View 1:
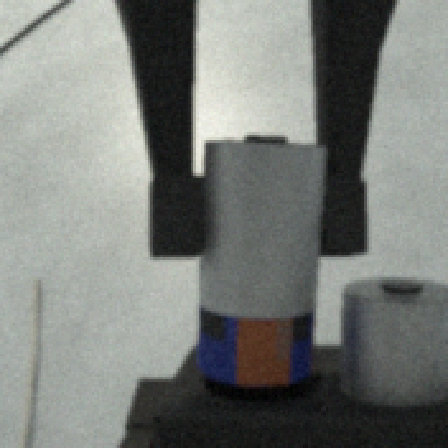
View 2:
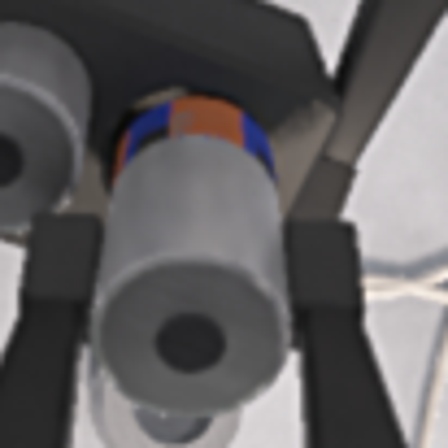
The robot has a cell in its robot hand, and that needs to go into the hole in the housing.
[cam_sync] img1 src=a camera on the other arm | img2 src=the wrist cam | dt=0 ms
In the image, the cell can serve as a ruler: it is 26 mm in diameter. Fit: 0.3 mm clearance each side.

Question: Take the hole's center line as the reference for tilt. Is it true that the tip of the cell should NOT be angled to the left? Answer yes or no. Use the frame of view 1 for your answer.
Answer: yes
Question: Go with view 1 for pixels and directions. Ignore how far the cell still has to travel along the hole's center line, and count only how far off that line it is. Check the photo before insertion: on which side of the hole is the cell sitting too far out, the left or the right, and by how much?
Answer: The left, 1.5 mm
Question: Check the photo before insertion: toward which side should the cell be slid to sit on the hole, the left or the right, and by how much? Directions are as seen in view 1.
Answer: The right, 1.5 mm
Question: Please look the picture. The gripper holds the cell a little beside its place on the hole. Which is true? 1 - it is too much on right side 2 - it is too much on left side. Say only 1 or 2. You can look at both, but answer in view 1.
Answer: 2
